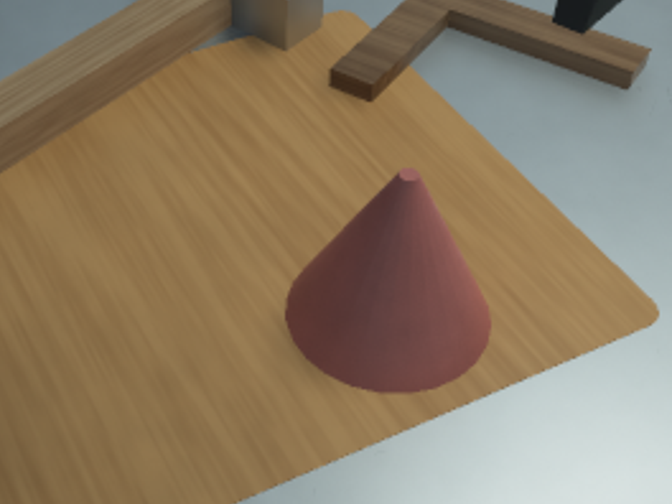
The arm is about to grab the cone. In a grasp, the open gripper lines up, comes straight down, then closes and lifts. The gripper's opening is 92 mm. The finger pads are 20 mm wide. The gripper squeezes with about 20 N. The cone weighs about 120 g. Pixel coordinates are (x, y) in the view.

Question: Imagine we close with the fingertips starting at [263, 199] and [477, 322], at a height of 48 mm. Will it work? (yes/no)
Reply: no
